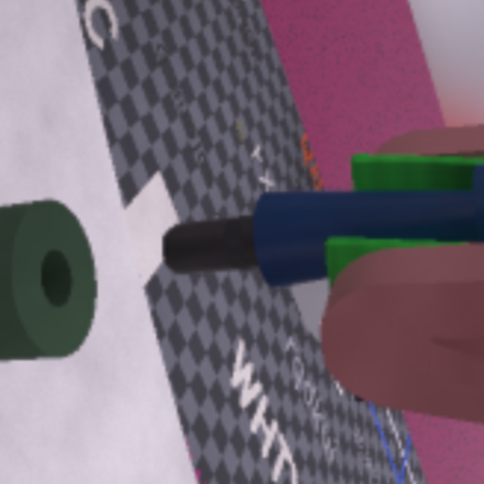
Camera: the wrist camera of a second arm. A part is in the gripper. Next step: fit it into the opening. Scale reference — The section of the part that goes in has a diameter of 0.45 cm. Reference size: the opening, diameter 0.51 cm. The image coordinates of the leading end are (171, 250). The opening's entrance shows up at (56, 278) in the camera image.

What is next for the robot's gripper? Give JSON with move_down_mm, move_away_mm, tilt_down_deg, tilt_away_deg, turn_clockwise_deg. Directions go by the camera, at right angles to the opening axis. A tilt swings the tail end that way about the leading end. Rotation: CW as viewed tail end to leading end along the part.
{"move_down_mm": 1.4, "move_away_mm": -1.9, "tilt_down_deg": 0, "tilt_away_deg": 0, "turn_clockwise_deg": 0}
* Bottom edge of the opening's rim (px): (59, 307)
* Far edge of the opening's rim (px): (71, 276)
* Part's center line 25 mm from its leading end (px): (459, 221)
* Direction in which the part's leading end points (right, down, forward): [-0.96, 0.09, 0.27]
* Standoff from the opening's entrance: 10.6 mm
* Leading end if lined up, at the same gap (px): (162, 268)
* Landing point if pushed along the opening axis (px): (66, 261)
